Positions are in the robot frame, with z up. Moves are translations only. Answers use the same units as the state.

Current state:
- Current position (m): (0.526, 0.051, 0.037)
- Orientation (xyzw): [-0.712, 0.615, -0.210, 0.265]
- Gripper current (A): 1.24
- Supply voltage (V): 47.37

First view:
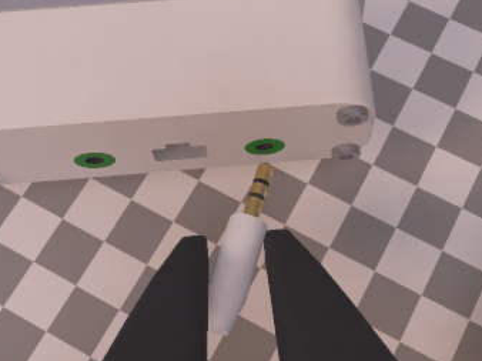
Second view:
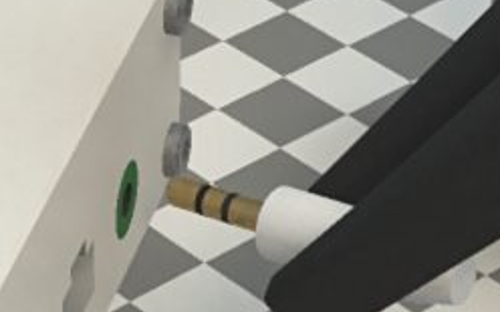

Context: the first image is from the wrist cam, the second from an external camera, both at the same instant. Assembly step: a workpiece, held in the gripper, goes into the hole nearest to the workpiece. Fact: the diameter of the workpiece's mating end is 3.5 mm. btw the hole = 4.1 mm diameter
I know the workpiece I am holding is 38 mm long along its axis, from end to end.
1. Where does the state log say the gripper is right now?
(0.526, 0.051, 0.037)
